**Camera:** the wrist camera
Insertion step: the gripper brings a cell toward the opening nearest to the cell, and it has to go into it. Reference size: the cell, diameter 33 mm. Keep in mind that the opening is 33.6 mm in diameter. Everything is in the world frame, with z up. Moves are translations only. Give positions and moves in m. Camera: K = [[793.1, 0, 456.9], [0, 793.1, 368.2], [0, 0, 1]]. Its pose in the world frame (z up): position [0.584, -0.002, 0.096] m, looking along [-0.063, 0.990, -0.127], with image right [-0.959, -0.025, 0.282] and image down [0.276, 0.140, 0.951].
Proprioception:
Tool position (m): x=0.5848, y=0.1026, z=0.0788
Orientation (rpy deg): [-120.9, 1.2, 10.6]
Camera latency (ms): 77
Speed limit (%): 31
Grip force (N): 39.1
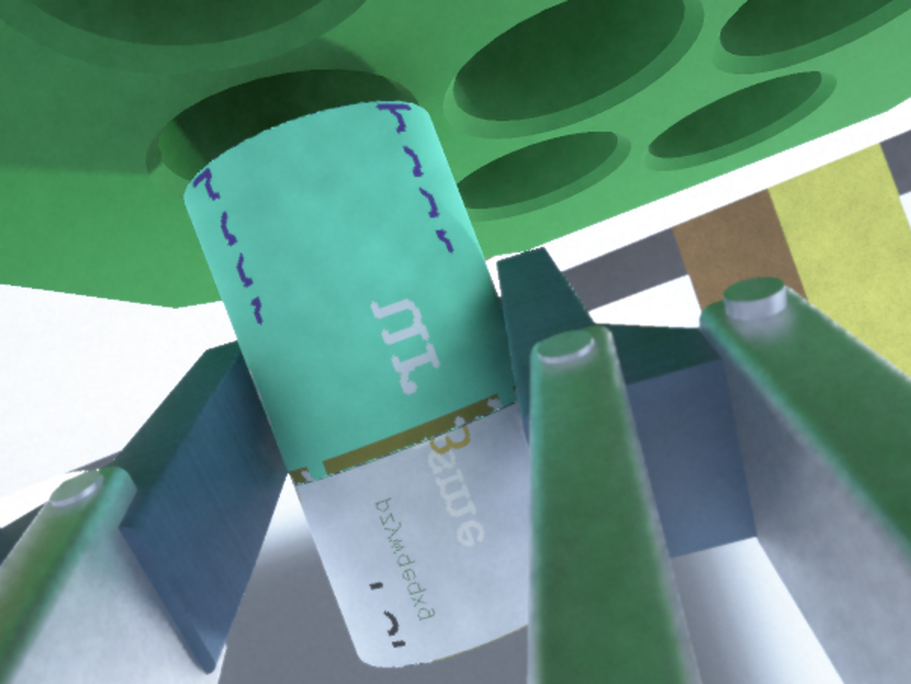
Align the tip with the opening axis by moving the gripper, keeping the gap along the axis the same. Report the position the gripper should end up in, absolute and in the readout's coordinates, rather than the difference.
x=0.5873, y=0.1087, z=0.0788
